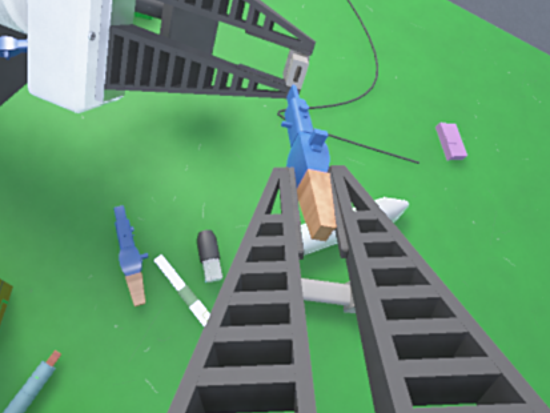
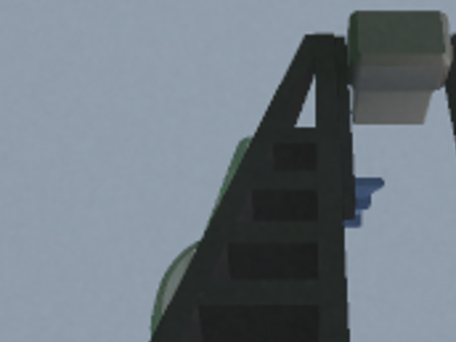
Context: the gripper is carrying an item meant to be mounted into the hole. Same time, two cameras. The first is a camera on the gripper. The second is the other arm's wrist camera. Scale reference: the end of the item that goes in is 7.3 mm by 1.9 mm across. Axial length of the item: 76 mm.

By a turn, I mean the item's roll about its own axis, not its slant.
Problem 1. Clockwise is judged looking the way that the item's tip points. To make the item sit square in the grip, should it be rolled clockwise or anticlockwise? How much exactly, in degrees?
anticlockwise, 20°
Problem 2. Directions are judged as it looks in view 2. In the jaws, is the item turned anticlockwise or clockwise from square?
anticlockwise
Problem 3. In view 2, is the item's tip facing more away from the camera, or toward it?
toward
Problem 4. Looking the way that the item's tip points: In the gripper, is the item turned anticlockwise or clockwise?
clockwise
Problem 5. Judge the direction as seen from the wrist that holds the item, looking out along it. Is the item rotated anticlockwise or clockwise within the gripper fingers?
clockwise
